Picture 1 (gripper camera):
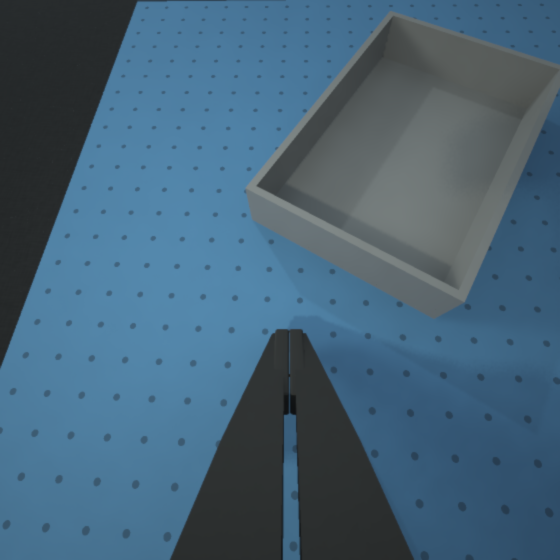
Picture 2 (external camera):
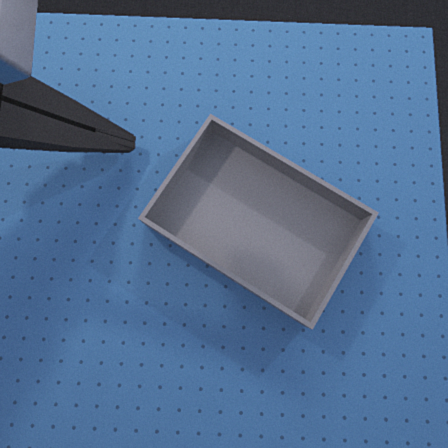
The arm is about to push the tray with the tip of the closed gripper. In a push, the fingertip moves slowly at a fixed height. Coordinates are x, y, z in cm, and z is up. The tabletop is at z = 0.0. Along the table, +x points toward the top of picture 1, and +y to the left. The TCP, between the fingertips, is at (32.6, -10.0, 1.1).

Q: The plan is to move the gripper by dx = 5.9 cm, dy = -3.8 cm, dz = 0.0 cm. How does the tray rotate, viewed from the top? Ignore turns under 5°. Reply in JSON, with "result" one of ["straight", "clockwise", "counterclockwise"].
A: {"result": "straight"}

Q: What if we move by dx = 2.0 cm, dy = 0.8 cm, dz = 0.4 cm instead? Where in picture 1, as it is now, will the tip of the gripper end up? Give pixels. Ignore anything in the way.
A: (271, 294)

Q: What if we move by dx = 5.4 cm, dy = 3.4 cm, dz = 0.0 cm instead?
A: (225, 239)

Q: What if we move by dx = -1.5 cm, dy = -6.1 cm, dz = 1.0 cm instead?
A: (434, 368)

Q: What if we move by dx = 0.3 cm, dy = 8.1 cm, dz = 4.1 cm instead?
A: (61, 311)

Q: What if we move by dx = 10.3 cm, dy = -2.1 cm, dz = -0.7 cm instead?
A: (321, 172)
